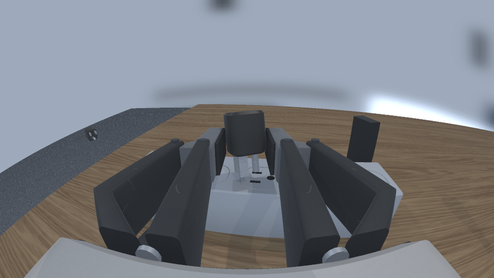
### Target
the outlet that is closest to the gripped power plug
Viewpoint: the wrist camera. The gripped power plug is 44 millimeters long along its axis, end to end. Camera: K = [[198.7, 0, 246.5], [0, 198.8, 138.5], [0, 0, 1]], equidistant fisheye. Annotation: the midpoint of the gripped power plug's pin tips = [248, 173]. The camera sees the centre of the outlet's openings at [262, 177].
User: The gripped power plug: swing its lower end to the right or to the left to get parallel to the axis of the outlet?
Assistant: Left

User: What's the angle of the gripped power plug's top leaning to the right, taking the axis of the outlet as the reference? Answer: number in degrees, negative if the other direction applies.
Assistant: -5
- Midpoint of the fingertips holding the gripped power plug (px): [245, 140]

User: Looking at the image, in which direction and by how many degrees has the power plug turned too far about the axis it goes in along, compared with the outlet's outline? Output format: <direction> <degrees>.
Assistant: counterclockwise 28
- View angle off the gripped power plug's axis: 71 degrees
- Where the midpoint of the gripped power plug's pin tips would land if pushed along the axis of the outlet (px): [248, 179]
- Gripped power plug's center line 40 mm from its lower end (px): [243, 117]

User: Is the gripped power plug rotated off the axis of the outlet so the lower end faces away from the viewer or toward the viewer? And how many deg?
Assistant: Toward, 12 degrees

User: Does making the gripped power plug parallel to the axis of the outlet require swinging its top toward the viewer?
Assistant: Yes
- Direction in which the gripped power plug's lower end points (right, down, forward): [0.08, 0.98, 0.16]
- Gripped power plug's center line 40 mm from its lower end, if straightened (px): [248, 119]

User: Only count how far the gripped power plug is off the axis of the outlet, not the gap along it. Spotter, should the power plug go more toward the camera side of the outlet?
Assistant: No
